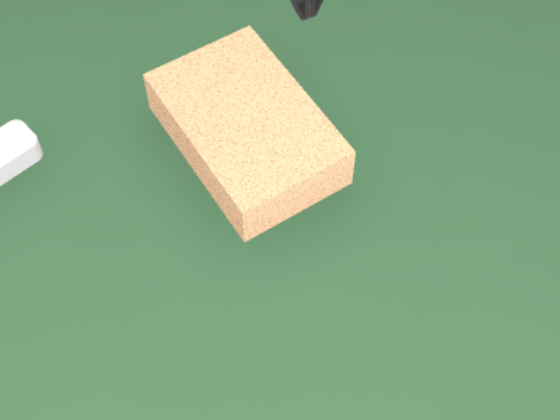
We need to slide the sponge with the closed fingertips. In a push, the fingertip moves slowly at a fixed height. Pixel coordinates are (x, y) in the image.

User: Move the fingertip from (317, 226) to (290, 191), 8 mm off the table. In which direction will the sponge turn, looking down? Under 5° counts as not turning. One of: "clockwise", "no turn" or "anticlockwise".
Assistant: no turn
